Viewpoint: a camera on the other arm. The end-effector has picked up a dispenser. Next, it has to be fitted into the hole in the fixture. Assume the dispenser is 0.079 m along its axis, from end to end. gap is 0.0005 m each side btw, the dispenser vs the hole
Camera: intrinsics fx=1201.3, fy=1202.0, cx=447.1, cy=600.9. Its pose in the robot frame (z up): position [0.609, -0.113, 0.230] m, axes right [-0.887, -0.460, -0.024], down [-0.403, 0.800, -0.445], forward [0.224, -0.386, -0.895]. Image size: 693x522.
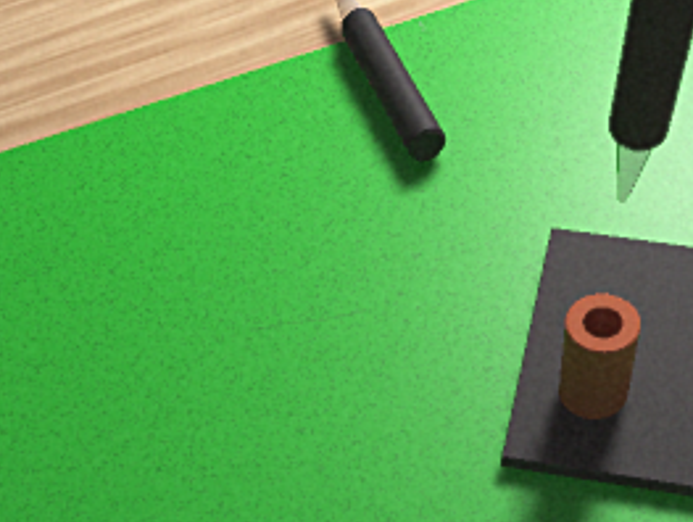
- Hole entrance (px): (602, 322)
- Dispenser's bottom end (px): (622, 199)
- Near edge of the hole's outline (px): (600, 338)
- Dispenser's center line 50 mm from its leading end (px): (662, 17)
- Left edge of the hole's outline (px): (582, 320)
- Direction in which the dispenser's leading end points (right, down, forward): [0.01, 0.29, 0.96]
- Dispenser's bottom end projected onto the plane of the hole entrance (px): (605, 319)
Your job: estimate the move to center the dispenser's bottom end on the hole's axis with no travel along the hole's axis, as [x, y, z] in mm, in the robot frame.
[0.1, 1.1, 0.0]
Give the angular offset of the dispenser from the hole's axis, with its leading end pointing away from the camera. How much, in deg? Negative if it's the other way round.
+9
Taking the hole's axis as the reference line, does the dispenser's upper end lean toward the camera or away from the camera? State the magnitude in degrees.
Toward, 9°
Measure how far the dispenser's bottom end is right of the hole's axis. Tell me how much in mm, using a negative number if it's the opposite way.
0
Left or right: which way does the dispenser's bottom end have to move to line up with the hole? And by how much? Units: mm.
0 mm
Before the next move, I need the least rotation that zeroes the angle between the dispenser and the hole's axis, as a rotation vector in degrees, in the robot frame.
[8, 5, 0]
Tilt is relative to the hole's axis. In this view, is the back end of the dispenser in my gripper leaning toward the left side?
No
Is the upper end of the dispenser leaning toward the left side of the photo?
No
